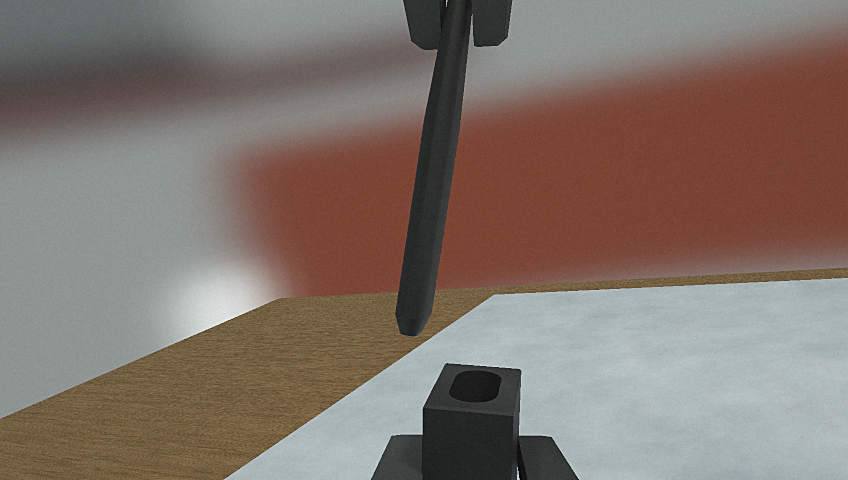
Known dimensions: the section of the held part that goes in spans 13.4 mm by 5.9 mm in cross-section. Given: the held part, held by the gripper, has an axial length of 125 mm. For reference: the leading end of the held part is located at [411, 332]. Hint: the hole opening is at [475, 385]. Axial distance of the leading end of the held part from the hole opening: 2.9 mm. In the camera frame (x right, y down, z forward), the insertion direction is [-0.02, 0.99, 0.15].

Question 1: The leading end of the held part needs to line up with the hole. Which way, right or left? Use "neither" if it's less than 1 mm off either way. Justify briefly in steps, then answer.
Leading end at [411, 332], hole at [475, 385]
Gap along the axis ≈ 2.9 mm
Pushed straight in, it lands at [410, 345]
Its miss has a component of 65.4 px left
Scale that way ≈ 5.31 px/mm
Offset = 65.4 / 5.31 = 12.3 mm
Final answer: right
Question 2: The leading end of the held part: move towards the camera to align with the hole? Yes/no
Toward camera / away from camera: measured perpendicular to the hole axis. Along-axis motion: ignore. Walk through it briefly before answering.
Leading end at [411, 332], hole at [475, 385]
Gap along the axis ≈ 2.9 mm
Pushed straight in, it lands at [410, 345]
Its miss has a component of 37.6 px away from the camera
Scale that way ≈ 1.73 px/mm
Offset = 37.6 / 1.73 = 21.7 mm
Final answer: yes
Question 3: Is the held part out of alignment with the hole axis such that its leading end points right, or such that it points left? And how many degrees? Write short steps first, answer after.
Leading end at [411, 332]
50 mm back along its center line: [448, 85]
If it were straight, that would be at [414, 80]
The difference has a component of 32.9 px right
At about 5.12 px/mm, that's 32.9 / 5.12 = 6.4 mm
Its rear end leans asin(6.4 / 50) = 7° that way, so its leading end points left
Final answer: 7° left
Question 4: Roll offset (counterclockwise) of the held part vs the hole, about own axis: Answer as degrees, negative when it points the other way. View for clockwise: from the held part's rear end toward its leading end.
-2
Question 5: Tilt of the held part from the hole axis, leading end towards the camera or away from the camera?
towards
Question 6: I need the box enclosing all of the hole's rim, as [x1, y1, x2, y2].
[448, 370, 501, 402]
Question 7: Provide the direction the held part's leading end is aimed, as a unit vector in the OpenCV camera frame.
[-0.15, 0.99, 0.08]
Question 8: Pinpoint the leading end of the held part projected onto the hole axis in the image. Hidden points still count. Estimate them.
[476, 369]
